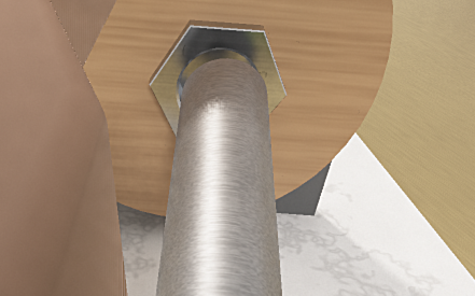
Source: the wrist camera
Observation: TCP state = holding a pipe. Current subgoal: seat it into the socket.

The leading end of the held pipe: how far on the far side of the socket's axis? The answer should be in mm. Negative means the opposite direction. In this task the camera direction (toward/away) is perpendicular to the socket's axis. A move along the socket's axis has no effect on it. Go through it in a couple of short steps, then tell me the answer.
Tip at x=223, y=99, socket at x=218, y=90
Gap along the axis ≈ 16.6 mm
Pushed straight in, it lands at x=220, y=78
Its miss has a component of 11.6 px nearer to the camera
Scale that way ≈ 2.8 px/mm
Offset = 11.6 / 2.8 = 4.1 mm
=> -4.1
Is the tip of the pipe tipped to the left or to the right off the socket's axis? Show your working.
Tip at x=223, y=99
50 mm back along its center line: x=221, y=199
If it were straight, that would be at x=236, y=185
The difference has a component of 16.9 px to the left
At about 3.98 px/mm, that's 16.9 / 3.98 = 4.2 mm
Its tail end leans asin(4.2 / 50) = 5° that way, so its tip points to the right
=> Right
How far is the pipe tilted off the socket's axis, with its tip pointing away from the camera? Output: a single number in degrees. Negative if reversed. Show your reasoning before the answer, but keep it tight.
Tip at x=223, y=99
50 mm back along its center line: x=221, y=199
If it were straight, that would be at x=236, y=185
The difference has a component of 11.4 px further from the camera
At about 3.28 px/mm, that's 11.4 / 3.28 = 3.5 mm
Its tail end leans asin(3.5 / 50) = 4° that way, so its tip points nearer to the camera
=> -4
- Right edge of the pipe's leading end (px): x=267, y=93
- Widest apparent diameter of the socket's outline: 81 px
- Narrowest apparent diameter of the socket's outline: 74 px
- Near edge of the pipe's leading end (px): x=218, y=59
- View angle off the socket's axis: 24°
